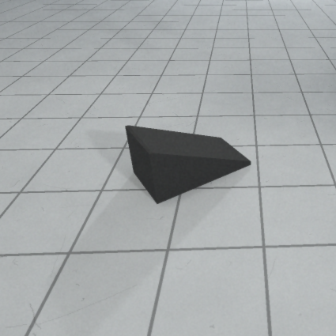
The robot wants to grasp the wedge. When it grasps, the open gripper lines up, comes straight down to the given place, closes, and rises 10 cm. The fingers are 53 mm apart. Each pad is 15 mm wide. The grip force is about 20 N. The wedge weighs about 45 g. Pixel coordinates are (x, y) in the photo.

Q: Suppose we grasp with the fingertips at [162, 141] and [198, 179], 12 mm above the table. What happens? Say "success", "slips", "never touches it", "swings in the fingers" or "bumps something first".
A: success
